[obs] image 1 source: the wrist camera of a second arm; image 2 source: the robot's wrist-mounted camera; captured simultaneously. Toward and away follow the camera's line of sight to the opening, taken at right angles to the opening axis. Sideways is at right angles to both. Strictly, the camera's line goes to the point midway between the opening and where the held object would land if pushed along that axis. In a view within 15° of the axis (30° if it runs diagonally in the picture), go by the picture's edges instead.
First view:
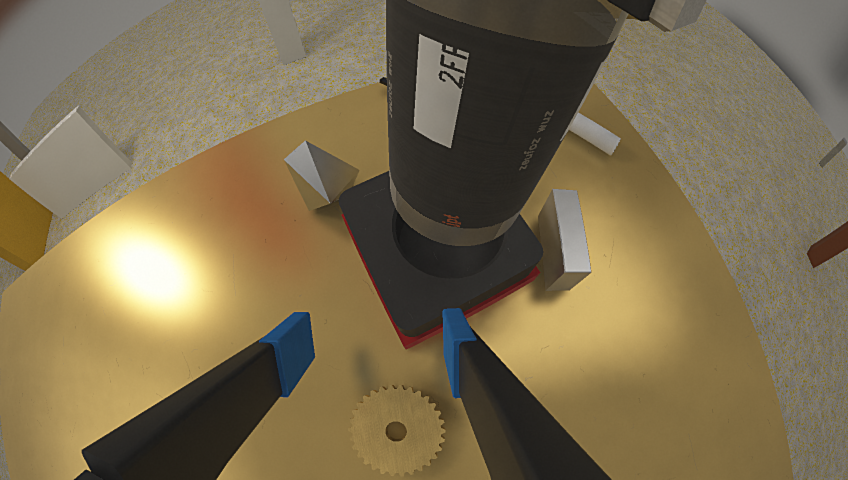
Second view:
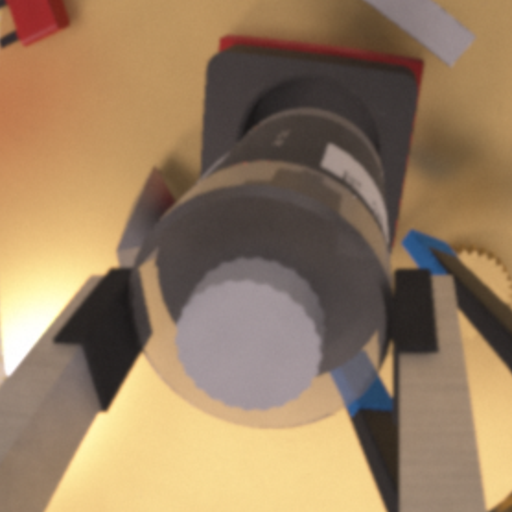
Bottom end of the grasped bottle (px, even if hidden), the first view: (456,187)
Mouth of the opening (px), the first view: (450,222)
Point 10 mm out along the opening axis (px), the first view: (451,213)
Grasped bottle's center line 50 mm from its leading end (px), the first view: (477,106)
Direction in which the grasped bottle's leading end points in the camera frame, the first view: [-0.06, 0.43, 0.90]
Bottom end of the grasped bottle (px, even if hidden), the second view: (306,184)
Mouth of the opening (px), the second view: (309,147)
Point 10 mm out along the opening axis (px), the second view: (306,154)
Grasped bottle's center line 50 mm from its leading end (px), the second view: (291,223)
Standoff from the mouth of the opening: 44.2 mm
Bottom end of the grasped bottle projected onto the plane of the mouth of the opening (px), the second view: (319,152)
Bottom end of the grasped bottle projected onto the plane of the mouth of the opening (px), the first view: (452,230)
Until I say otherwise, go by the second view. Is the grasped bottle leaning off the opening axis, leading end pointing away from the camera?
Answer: Yes
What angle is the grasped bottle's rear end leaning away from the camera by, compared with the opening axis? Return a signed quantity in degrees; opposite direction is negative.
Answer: -5
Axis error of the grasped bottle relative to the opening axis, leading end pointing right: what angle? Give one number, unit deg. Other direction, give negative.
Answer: 0
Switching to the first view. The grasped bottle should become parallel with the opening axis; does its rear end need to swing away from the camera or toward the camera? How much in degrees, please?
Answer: Toward, 1°
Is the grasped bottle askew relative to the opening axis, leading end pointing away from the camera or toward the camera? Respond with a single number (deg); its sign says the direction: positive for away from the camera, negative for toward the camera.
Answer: -1
